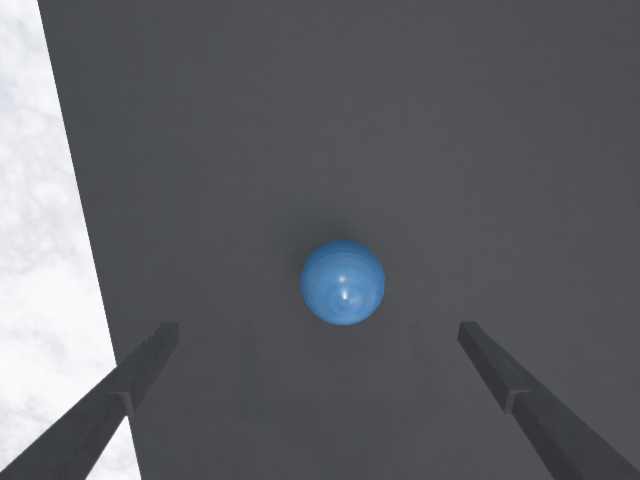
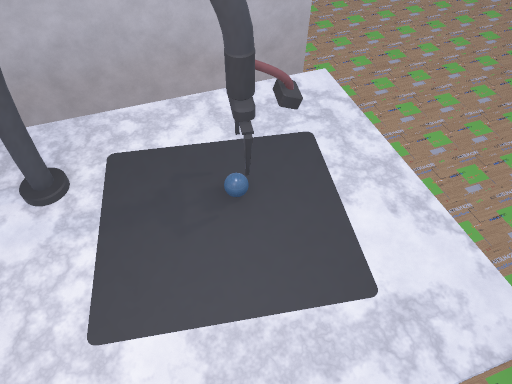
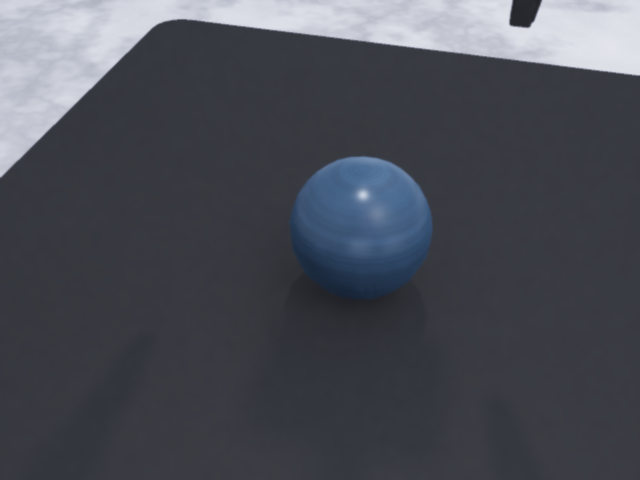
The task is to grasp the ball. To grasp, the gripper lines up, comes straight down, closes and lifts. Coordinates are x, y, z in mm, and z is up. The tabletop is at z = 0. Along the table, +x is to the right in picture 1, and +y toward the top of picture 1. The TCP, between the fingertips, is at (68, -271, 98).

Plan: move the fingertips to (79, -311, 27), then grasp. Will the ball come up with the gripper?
No.

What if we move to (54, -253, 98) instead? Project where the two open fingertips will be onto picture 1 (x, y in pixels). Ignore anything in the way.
(134, 288) and (426, 287)

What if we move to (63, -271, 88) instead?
(178, 317) and (437, 316)

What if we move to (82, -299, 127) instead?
(200, 460) and (526, 459)

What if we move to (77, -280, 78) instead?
(221, 323) and (459, 322)

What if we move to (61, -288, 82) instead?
(184, 344) and (423, 343)

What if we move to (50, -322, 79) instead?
(171, 402) and (391, 401)

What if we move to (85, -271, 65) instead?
(244, 290) and (467, 289)

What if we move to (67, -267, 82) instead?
(192, 301) and (443, 301)
